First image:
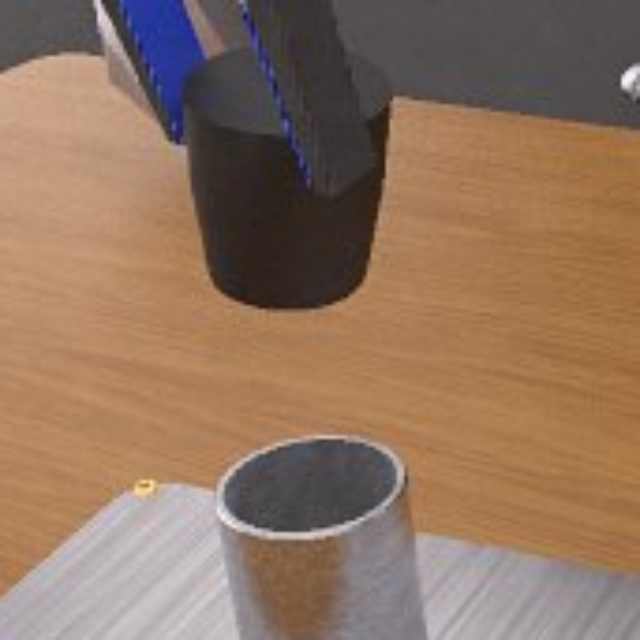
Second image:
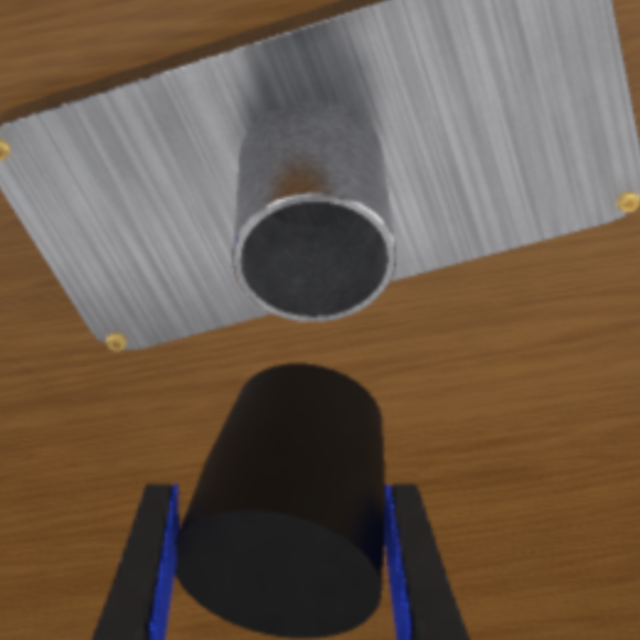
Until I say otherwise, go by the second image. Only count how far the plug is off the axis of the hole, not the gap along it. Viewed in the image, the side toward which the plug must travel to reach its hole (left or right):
Right
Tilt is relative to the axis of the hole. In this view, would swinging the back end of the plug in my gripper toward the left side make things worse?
Yes
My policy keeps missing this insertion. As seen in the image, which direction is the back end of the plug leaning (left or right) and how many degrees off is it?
Left, 10 degrees
